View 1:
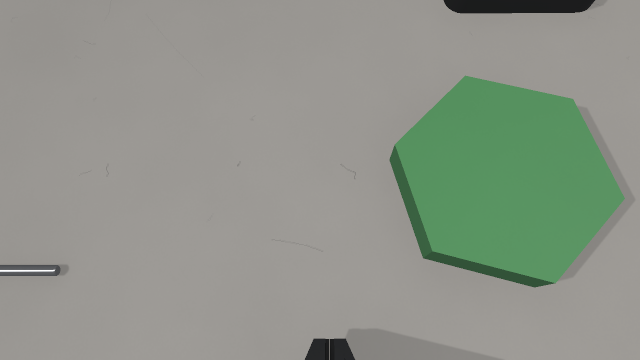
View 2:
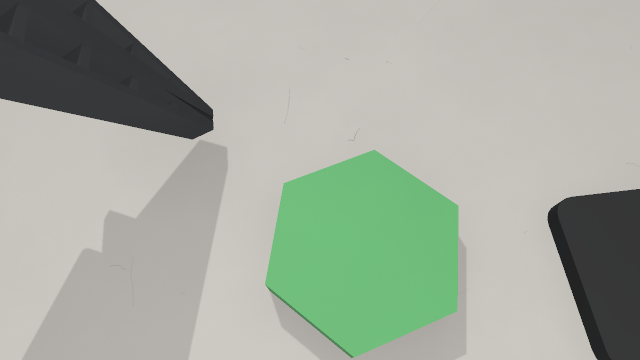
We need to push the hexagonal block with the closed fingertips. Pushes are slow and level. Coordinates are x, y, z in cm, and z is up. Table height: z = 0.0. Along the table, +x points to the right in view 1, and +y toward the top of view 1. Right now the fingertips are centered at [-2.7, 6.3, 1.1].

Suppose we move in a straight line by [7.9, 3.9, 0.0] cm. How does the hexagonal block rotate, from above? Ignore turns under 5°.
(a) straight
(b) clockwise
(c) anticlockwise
c
